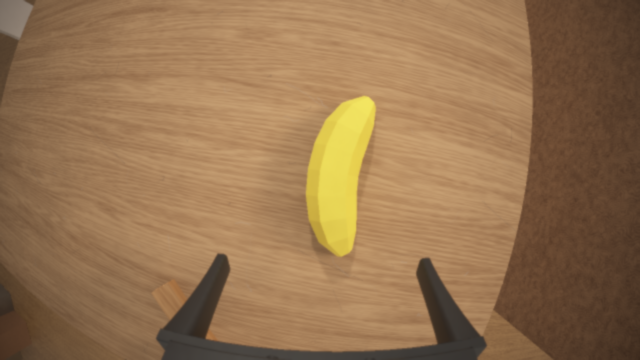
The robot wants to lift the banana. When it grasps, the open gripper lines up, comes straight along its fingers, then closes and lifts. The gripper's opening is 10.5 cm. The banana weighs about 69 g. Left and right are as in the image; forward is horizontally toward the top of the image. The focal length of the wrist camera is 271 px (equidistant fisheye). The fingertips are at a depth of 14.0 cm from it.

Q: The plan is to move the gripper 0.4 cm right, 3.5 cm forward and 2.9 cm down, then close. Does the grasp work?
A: No
